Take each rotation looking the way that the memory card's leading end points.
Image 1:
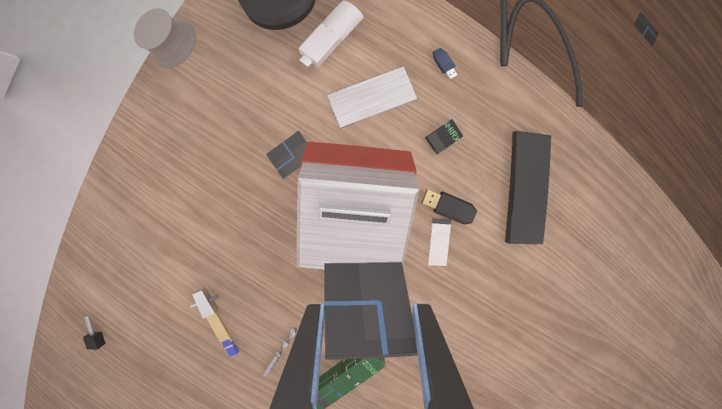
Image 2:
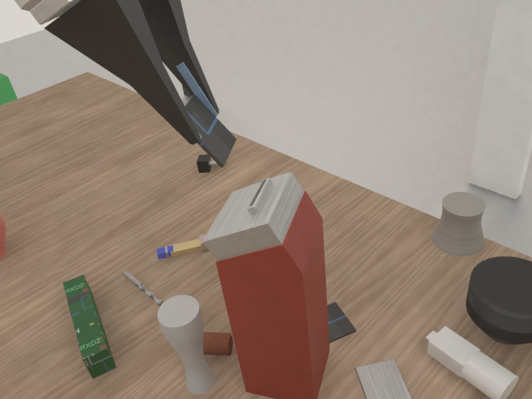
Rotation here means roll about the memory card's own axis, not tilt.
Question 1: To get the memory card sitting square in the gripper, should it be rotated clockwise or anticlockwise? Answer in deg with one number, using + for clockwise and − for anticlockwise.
-3
